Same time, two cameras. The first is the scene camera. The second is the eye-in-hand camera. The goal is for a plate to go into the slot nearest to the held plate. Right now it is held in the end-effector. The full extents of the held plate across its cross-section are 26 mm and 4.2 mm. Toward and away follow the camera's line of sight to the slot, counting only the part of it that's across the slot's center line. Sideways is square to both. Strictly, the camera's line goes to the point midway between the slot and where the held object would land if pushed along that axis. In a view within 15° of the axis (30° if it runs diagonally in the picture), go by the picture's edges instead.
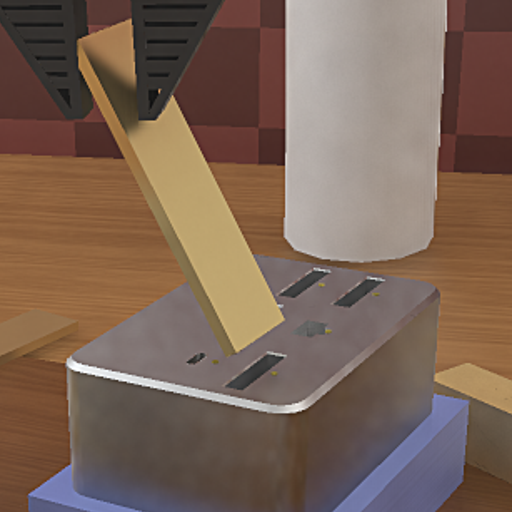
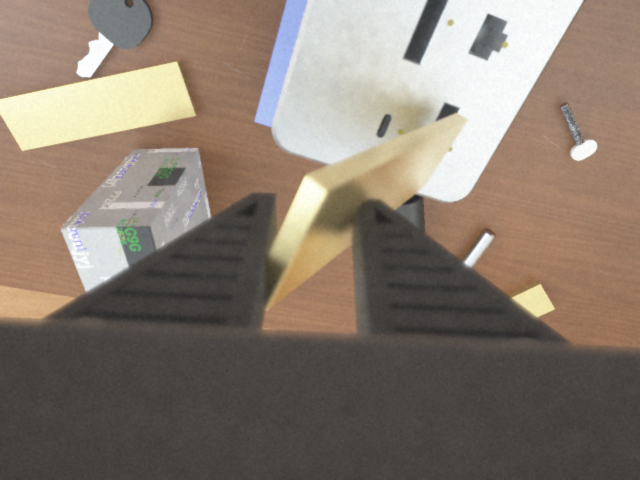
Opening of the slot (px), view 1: [255, 370]
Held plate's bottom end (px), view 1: [256, 338]
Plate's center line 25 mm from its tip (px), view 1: [216, 259]
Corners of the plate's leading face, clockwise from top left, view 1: [226, 357], [274, 324], [285, 320], [236, 353]
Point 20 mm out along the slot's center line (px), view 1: [255, 304]
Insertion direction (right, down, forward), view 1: [0.04, 0.88, 0.48]
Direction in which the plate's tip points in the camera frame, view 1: [0.47, 0.87, 0.16]
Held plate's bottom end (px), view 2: [440, 150]
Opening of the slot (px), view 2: [434, 143]
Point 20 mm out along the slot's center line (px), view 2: [447, 166]
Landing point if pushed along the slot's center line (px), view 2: [434, 140]
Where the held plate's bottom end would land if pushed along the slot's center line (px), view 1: [255, 369]
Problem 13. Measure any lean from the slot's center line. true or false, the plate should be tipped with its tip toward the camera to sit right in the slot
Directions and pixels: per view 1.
false
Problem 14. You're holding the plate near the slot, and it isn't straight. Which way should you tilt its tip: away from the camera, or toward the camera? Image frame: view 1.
away
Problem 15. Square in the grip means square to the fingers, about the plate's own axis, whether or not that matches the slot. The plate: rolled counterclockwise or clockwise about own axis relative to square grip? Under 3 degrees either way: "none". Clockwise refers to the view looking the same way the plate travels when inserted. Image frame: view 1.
Clockwise
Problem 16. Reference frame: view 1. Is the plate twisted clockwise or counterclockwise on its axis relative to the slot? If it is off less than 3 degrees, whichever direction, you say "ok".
Clockwise
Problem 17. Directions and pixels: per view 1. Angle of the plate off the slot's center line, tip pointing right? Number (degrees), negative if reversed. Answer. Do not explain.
27
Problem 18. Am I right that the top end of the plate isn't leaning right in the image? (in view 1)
Yes
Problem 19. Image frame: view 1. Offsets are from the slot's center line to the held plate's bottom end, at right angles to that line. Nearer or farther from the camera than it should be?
farther
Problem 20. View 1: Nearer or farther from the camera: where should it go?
nearer
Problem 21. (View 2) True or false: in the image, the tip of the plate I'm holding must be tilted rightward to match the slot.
False
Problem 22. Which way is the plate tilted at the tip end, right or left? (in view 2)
Right
